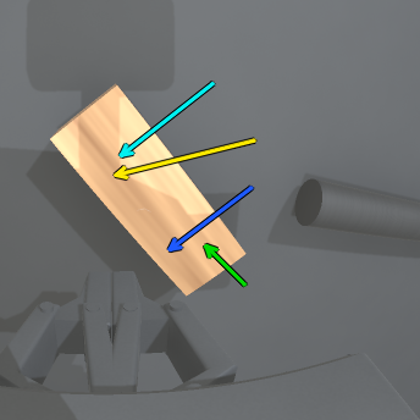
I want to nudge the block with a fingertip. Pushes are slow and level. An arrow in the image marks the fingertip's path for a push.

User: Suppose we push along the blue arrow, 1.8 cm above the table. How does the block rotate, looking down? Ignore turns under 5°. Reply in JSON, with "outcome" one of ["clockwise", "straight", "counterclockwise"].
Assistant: {"outcome": "clockwise"}

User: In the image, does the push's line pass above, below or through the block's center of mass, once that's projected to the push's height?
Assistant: Below it

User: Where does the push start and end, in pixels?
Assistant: From [251, 187] to [170, 249]
